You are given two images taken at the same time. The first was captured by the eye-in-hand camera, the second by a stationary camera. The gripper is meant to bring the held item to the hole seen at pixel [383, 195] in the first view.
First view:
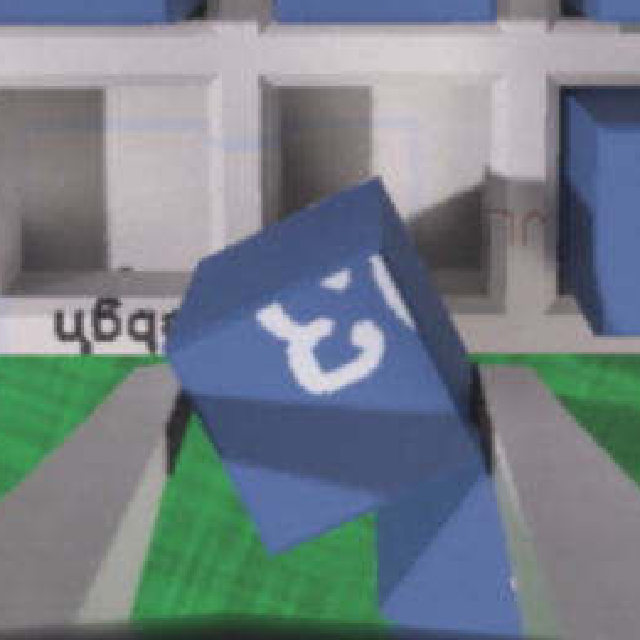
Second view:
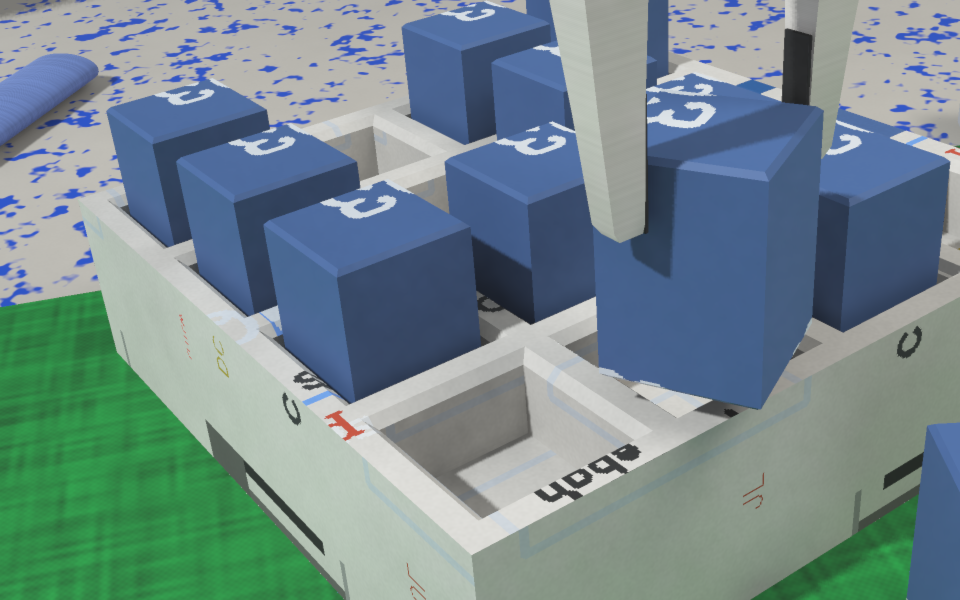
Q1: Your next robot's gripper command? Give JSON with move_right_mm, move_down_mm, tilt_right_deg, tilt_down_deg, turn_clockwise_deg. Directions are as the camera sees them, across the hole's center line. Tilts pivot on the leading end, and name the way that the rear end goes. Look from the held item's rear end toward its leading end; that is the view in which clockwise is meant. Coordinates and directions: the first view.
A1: {"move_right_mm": 6.7, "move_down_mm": -13.2, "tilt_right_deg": 0, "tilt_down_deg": 0, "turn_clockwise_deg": 26}

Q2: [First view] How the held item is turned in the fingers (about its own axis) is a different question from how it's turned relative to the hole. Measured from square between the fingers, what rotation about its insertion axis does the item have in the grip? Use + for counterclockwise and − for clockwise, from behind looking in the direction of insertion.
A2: 26°
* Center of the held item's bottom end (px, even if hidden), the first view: (333,302)
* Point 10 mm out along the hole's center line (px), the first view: (385,211)
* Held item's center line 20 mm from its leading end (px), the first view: (329,349)
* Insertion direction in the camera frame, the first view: [0.01, -0.13, 0.99]
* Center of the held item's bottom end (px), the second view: (707,352)
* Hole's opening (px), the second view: (682,339)
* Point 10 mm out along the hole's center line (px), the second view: (682,289)
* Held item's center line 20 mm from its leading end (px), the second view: (708,243)
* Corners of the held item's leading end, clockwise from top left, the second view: (664,302), (804,329), (756,409), (606,376)
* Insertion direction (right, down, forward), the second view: [0.08, 0.87, 0.50]
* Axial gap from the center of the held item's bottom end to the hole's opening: 6.4 mm
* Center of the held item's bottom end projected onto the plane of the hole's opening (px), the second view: (706,385)
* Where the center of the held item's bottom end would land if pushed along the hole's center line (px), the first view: (334,289)
